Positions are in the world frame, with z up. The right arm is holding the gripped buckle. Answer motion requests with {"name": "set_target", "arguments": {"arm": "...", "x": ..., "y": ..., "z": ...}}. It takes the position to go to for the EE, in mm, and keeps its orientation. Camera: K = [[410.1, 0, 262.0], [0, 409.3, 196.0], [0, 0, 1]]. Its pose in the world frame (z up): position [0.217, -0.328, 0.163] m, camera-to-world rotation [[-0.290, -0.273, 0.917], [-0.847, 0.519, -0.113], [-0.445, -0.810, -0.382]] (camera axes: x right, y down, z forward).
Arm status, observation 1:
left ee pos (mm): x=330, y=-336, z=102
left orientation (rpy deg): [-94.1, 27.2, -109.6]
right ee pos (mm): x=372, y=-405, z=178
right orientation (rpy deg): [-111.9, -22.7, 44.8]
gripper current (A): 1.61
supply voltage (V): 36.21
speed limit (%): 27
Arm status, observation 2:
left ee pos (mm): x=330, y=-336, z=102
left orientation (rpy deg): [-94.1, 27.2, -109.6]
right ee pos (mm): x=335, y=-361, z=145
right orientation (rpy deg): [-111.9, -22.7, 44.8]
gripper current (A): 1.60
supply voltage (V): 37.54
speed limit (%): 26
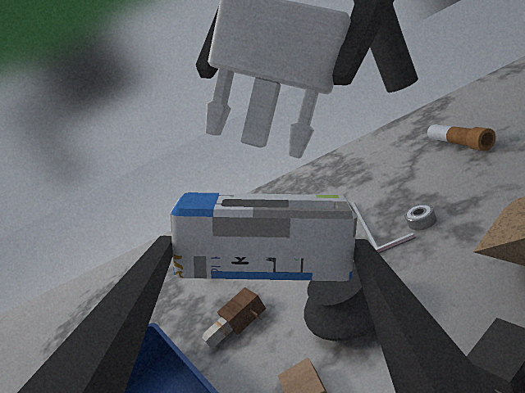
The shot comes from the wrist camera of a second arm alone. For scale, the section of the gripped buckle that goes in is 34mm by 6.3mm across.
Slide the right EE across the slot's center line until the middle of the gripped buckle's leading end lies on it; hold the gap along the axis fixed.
{"name": "set_target", "arguments": {"arm": "right", "x": 324, "y": -365, "z": 142}}
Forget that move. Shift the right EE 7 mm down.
{"name": "set_target", "arguments": {"arm": "right", "x": 335, "y": -361, "z": 138}}
